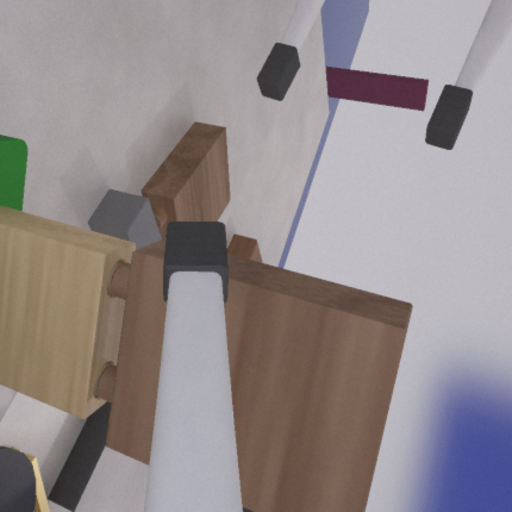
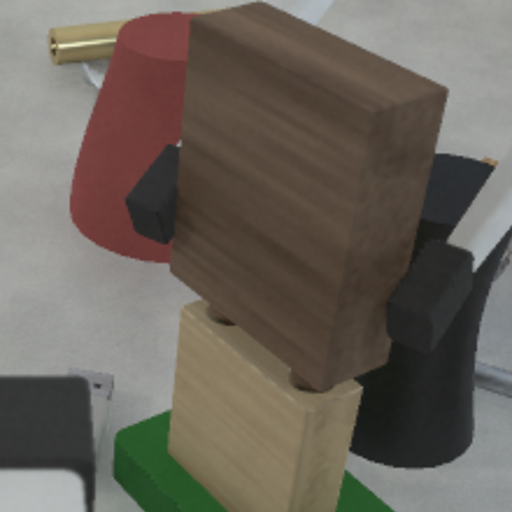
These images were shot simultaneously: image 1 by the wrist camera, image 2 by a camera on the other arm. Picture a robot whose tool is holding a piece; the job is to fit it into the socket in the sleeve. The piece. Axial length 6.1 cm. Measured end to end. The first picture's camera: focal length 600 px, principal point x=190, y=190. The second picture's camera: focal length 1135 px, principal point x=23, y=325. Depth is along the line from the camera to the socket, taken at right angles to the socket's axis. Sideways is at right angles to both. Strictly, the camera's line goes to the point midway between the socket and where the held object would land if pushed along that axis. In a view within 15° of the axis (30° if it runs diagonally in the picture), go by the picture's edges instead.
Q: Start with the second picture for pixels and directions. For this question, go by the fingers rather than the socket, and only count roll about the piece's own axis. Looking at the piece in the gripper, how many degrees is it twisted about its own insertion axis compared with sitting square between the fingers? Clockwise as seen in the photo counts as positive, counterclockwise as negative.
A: 19°

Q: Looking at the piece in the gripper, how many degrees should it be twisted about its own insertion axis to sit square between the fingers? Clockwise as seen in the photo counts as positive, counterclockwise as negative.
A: -19°

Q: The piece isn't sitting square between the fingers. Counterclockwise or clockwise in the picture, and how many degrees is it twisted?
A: Clockwise, 19°
